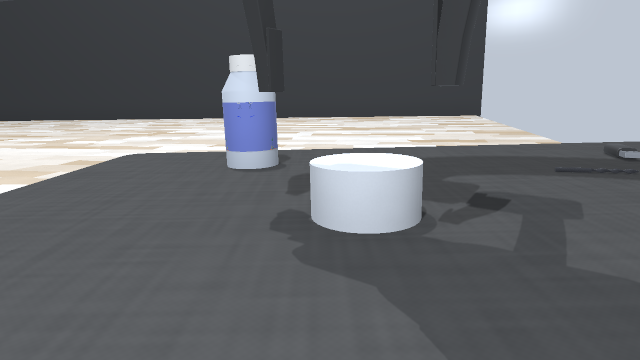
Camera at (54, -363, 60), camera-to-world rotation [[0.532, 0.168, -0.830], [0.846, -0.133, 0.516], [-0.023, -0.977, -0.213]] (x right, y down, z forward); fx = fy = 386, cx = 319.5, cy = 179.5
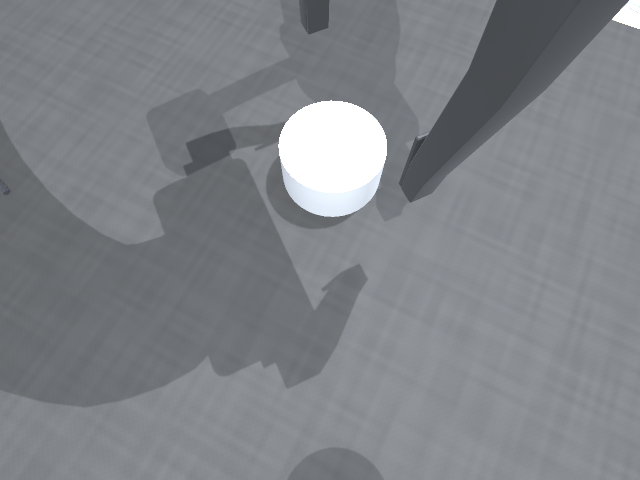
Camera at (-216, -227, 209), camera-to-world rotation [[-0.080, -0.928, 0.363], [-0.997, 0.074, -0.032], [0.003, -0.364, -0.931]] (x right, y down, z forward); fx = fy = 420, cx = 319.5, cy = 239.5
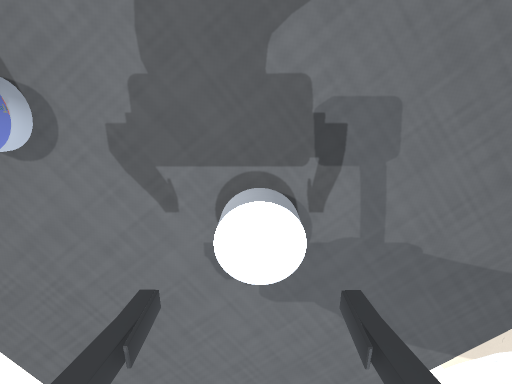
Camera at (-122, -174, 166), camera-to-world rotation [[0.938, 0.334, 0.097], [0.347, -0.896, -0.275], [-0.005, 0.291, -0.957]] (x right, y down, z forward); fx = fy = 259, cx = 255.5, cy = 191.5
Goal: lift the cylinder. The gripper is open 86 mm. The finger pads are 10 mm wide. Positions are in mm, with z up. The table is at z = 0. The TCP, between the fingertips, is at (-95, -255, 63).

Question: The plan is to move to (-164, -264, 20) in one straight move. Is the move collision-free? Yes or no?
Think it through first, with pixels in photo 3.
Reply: Path of the gripper's tip: (250, 298) to (142, 230)
Height above the table: 63 mm to 20 mm
After 67 mm, a finger hits the cylinder at (230, 232).
Answer: No

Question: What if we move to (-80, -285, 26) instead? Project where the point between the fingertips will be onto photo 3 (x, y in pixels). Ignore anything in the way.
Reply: (257, 303)

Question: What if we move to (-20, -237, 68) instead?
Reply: (416, 324)
